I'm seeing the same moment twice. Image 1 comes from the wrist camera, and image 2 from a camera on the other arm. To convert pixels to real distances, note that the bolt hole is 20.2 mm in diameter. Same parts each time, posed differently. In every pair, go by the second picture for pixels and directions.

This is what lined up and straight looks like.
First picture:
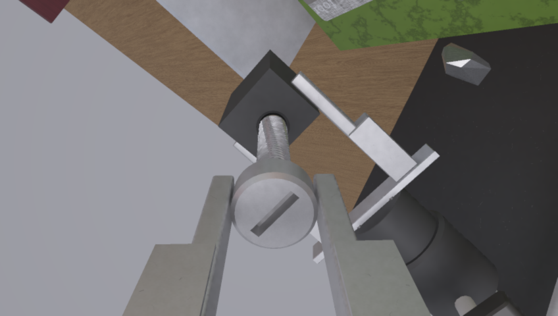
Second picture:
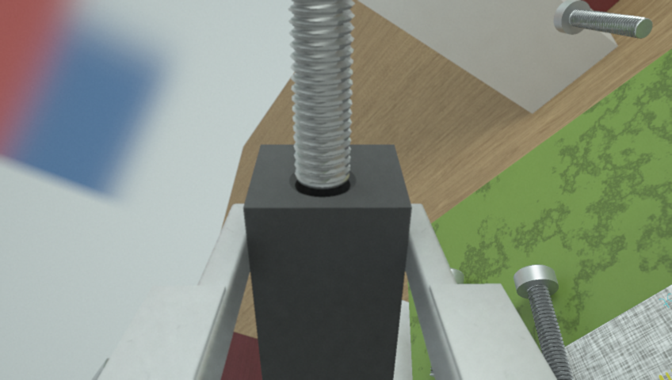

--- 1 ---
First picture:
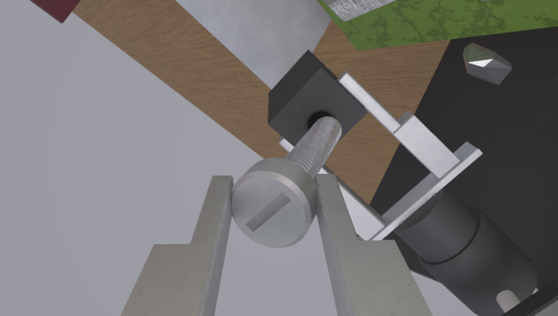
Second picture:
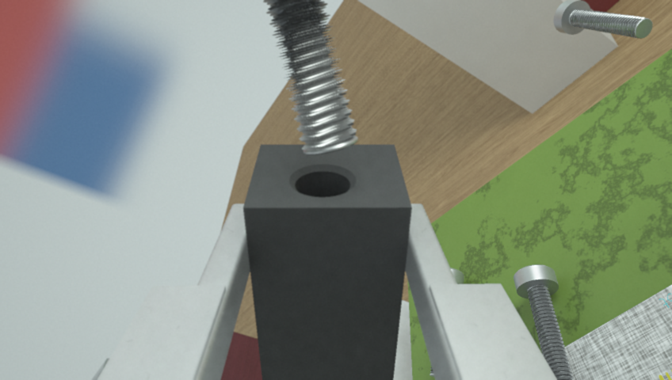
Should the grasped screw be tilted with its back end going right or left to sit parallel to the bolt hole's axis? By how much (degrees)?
Right, 13.6°
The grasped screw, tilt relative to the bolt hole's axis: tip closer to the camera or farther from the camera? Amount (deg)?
Closer, 15.1°
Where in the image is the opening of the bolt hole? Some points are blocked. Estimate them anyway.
(322, 179)
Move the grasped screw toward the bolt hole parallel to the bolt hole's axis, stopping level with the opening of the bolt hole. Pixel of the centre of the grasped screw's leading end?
(331, 181)

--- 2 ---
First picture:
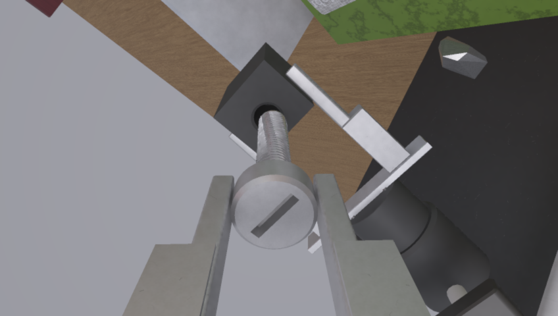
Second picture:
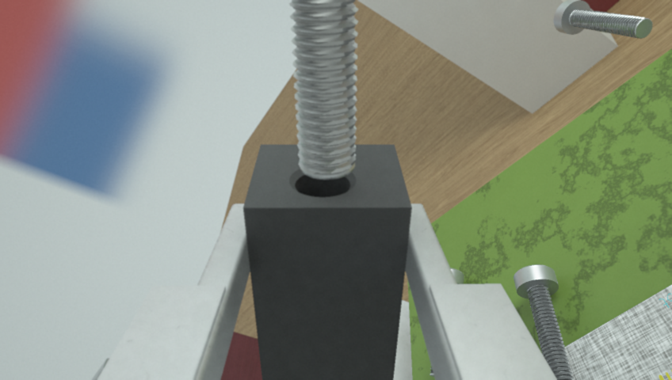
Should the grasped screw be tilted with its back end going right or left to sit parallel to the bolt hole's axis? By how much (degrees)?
Right, 1.0°
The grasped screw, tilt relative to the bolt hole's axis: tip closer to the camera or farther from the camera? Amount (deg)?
Farther, 1.0°
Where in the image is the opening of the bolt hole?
(322, 179)
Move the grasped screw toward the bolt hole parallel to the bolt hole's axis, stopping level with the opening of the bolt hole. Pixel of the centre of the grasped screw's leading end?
(327, 184)
